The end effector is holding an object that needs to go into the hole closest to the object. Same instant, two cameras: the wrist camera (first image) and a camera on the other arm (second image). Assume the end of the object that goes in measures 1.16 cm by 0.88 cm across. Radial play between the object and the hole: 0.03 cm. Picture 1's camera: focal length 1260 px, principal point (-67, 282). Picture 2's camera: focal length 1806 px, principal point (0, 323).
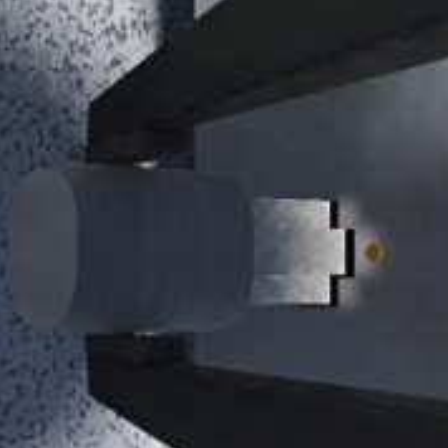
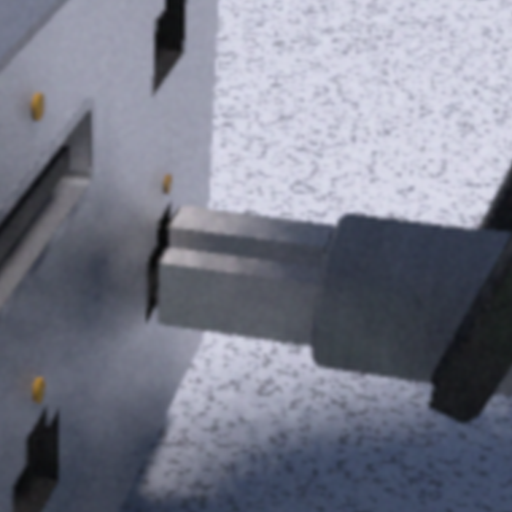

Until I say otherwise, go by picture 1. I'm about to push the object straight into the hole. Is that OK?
Yes. It's lined up and straight, so guide it straight in.
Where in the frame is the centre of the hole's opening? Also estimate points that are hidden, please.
(313, 254)
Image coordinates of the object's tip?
(307, 252)
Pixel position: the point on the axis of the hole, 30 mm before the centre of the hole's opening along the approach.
(117, 250)
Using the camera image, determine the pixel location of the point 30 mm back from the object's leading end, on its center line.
(109, 249)
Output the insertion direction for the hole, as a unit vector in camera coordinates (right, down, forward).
[0.84, 0.00, 0.54]
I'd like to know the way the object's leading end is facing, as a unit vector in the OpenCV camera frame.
[0.84, 0.00, 0.54]
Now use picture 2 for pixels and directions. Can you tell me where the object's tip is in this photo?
(172, 266)
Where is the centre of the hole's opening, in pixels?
(162, 264)
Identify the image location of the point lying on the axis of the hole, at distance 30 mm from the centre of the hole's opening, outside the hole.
(478, 308)
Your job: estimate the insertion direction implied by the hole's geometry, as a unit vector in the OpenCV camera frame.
[-0.95, -0.14, 0.29]
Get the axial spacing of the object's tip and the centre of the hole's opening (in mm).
1 mm
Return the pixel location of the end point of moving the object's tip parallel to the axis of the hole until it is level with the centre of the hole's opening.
(162, 265)
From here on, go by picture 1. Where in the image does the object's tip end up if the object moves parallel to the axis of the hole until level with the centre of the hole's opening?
(313, 252)
